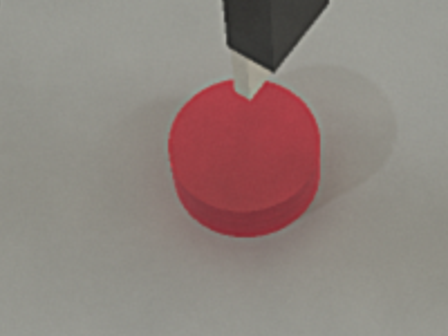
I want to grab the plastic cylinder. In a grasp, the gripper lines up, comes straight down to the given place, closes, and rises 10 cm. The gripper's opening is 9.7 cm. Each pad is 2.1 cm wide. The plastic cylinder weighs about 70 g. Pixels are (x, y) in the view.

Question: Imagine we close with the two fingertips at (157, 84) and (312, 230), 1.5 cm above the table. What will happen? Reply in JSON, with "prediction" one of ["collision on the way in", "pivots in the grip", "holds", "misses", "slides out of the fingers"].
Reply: {"prediction": "holds"}
